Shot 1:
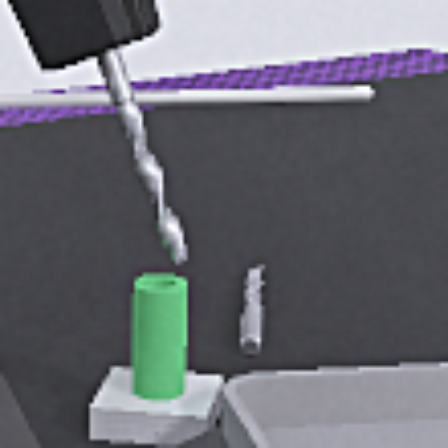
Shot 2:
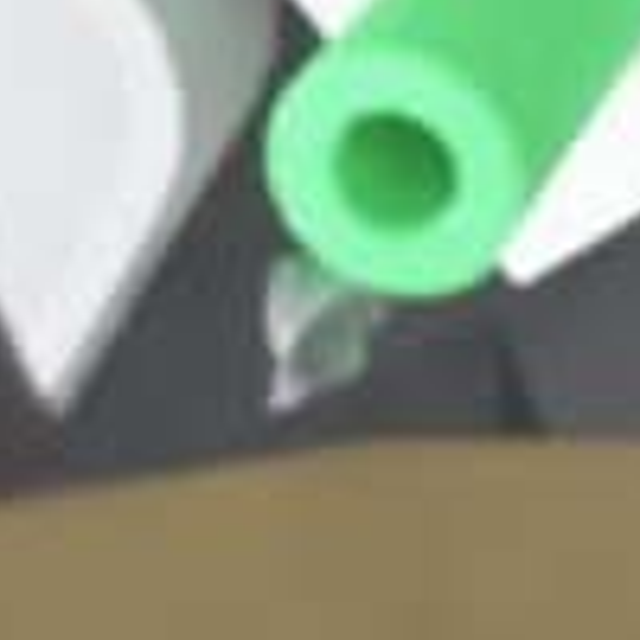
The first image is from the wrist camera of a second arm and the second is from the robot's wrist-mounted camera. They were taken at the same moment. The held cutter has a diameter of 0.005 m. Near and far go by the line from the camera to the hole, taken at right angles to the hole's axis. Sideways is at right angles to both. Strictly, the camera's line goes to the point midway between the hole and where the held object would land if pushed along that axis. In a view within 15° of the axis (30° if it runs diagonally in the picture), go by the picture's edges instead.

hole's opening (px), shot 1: (160,281)
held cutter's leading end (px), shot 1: (179,260)
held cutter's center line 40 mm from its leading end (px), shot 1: (114,74)
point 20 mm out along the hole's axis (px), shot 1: (163,187)
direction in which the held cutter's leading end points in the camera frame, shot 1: [0.34, 0.90, 0.27]
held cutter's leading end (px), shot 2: (327,292)
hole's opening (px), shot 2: (393,176)
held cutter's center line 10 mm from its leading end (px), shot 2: (333,369)
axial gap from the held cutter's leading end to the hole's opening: 4 mm
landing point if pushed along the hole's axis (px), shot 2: (359,249)
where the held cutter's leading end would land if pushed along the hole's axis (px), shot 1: (179,280)
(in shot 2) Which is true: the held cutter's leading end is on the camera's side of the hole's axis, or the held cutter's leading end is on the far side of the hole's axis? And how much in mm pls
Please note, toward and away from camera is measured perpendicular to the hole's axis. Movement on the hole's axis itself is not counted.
far side, 4 mm
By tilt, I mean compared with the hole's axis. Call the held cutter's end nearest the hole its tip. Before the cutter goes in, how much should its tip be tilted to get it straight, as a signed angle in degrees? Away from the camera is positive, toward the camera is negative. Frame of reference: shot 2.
-20°
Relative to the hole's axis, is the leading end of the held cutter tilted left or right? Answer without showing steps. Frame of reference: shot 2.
left
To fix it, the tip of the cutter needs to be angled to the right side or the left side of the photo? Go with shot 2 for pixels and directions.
It needs to be angled to the right side.
